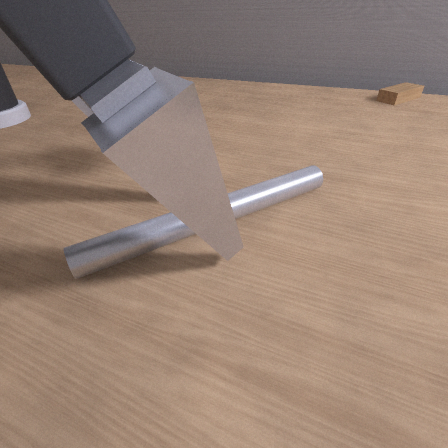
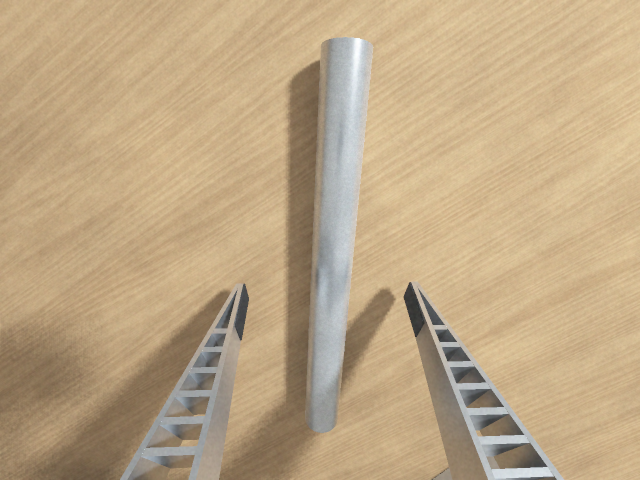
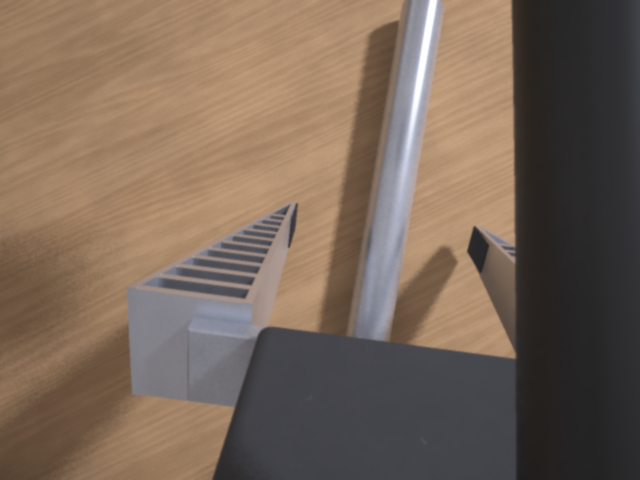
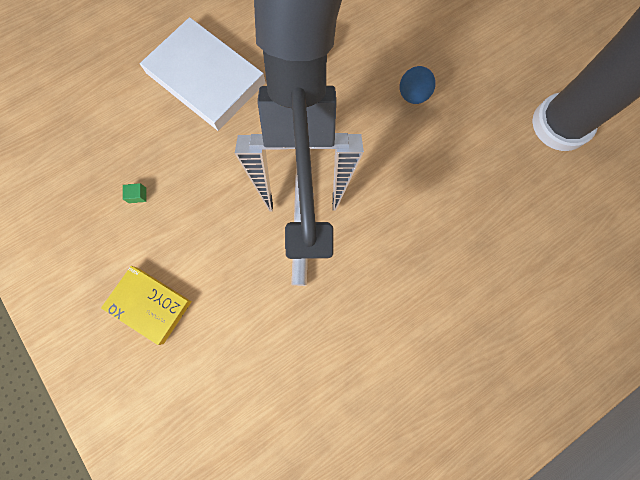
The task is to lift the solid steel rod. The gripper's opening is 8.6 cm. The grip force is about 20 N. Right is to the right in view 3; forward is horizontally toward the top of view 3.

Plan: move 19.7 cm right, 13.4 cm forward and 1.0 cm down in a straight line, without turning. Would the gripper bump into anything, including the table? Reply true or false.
true
